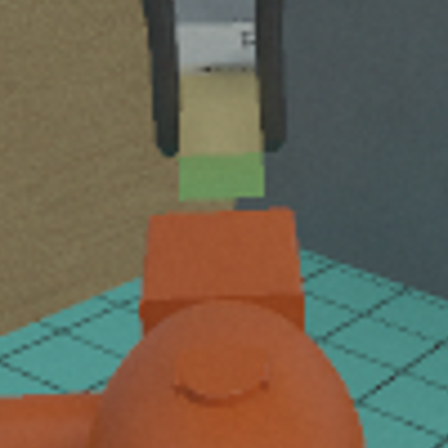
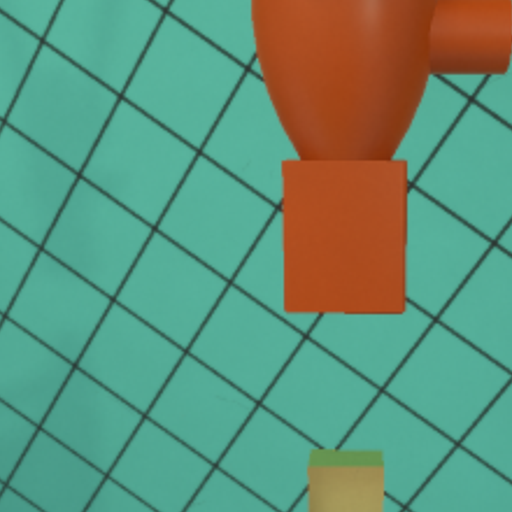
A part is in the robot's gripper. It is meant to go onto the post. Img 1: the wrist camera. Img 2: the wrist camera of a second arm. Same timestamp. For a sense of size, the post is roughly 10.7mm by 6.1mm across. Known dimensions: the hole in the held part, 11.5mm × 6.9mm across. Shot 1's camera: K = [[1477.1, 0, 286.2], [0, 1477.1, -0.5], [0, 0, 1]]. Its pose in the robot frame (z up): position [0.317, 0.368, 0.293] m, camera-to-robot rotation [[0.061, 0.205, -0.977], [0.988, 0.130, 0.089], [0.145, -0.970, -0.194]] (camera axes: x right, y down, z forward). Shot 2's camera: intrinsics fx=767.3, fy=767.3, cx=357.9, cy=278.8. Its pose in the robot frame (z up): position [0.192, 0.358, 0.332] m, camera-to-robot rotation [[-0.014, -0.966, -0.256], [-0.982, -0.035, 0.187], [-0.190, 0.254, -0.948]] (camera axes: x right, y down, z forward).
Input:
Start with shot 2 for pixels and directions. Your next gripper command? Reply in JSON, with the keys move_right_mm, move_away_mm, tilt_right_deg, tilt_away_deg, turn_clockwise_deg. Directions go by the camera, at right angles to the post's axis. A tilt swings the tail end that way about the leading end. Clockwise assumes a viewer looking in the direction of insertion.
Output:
{"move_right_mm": 0.0, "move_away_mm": 0.0, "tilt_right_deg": 0, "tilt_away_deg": 0, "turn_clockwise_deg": 0}

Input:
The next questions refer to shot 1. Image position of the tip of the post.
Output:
(221, 176)

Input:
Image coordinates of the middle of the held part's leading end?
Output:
(222, 257)

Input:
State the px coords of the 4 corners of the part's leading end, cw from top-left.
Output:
(147, 213), (293, 207), (295, 300), (152, 307)

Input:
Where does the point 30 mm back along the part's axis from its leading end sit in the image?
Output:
(224, 405)

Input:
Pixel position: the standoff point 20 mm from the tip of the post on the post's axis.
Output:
(222, 247)

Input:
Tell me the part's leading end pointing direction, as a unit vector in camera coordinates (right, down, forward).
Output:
[-0.05, -0.29, 0.96]

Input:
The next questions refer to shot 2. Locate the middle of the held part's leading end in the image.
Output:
(346, 304)

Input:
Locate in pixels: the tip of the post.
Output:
(346, 458)

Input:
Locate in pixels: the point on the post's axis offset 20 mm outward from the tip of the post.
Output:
(346, 322)

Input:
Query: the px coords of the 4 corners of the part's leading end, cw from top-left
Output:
(292, 296), (402, 297), (406, 314), (283, 313)

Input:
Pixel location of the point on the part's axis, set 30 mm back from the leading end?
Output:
(345, 82)

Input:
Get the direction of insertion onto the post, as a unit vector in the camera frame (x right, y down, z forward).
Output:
[0.00, 0.98, 0.18]

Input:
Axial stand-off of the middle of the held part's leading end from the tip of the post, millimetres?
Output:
22.5 mm

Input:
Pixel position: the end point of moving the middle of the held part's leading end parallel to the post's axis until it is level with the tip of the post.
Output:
(346, 458)

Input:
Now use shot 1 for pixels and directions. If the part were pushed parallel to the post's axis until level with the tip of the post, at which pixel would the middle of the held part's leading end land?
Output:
(221, 176)
